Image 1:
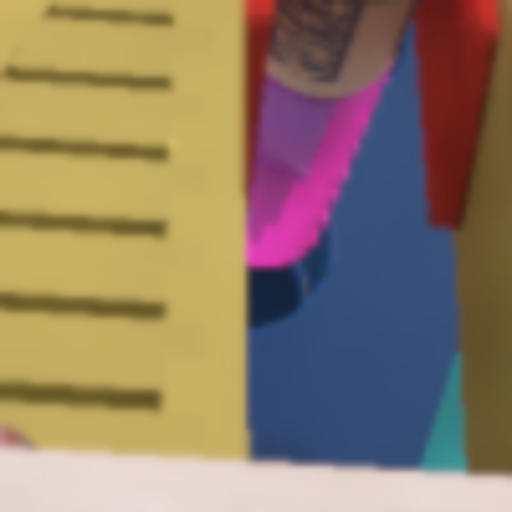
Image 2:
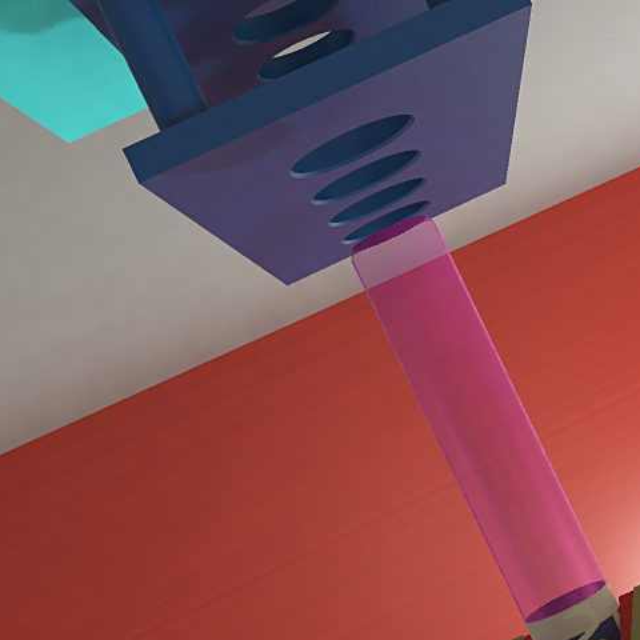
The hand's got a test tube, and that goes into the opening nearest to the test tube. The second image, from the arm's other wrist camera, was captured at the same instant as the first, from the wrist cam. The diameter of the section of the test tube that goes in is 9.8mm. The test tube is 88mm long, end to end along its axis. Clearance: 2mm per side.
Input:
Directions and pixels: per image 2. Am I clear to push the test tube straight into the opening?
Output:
Yes. It's lined up and straight, so push it straight in.
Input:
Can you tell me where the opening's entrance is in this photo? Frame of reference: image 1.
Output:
(245, 236)
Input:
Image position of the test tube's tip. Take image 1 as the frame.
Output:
(263, 203)
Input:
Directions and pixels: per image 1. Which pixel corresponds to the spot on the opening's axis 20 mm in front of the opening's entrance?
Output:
(267, 167)
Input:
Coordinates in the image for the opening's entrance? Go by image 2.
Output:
(352, 146)
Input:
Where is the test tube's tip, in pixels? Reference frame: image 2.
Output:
(389, 233)
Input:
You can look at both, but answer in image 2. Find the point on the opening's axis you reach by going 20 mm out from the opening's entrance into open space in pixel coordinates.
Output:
(434, 317)
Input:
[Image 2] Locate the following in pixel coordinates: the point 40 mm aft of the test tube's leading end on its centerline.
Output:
(551, 572)
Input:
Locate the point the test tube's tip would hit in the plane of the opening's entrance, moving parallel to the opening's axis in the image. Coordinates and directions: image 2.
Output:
(348, 149)
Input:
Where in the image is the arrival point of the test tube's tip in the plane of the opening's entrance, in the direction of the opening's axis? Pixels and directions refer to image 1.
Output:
(252, 236)
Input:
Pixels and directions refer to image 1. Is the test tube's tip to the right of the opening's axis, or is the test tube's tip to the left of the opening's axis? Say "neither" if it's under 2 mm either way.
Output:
neither
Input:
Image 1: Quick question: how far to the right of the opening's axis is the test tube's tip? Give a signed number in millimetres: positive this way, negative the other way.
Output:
+0.5
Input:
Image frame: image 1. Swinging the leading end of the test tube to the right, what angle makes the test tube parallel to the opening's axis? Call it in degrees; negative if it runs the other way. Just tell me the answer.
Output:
0
